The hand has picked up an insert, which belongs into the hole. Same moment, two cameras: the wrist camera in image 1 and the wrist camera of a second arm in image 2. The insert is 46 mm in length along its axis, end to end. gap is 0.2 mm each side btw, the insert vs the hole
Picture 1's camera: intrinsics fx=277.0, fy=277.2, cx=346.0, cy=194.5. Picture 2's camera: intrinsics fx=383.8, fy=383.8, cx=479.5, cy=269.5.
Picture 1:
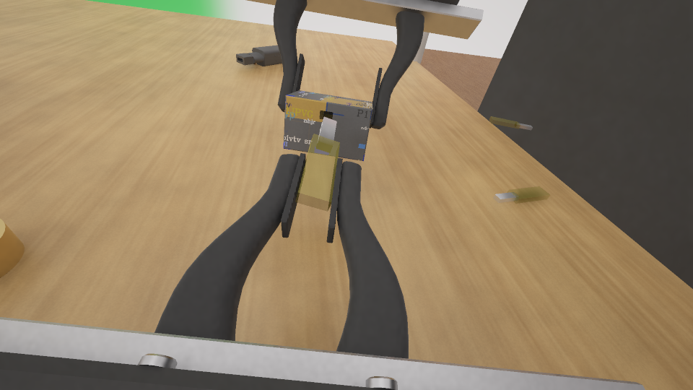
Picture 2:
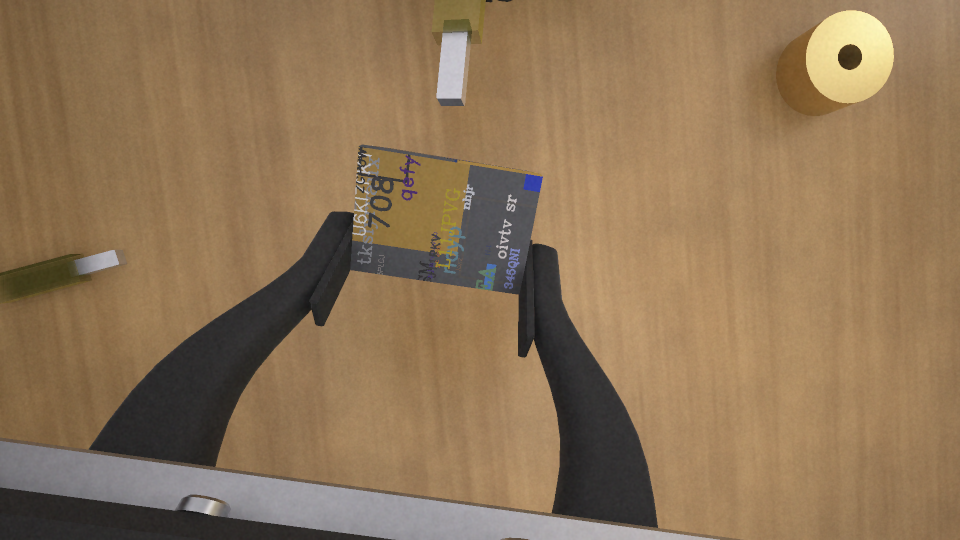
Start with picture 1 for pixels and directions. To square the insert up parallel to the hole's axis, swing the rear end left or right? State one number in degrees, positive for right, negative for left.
0
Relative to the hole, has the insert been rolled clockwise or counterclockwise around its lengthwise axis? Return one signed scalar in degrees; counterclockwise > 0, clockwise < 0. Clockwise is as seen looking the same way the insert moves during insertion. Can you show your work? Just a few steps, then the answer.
Across its tip, its midline runs from [322, 119] to [335, 124]
Matched to the hole, that would run from [322, 121] to [335, 123]
So it's rolled about 14° clockwise
Answer: -14
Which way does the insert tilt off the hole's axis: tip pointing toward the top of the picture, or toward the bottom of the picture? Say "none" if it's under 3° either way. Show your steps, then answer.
Tip at [329, 122]
30 mm back along its center line: [320, 168]
If it were straight, that would be at [317, 139]
The difference has a component of 29.9 px toward the bottom of the picture
At about 2.92 px/mm, that's 29.9 / 2.92 = 10.2 mm
Its rear end leans asin(10.2 / 30) = 20° that way, so its tip points toward the top of the picture
Answer: Up
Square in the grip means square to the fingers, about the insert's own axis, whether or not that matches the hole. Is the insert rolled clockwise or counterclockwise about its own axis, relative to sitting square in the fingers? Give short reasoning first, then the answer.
Across its tip, its midline runs from [322, 119] to [335, 124]
Square in the fingers, that would run from [322, 121] to [335, 123]
So it's rolled about 14° clockwise
Answer: Clockwise
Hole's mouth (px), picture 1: [326, 115]
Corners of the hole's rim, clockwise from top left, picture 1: [320, 110], [333, 112], [332, 120], [319, 118]
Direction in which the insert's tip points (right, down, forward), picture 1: [0.06, -0.71, 0.70]
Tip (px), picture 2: [450, 102]
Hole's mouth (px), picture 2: [456, 159]
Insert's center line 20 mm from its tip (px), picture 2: [459, 15]
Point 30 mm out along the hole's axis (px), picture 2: [476, 10]
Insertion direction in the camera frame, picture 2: [-0.16, 0.95, 0.27]
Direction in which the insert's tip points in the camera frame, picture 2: [-0.09, 0.99, -0.06]
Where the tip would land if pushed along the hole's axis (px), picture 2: [443, 157]
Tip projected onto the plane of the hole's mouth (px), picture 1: [332, 117]
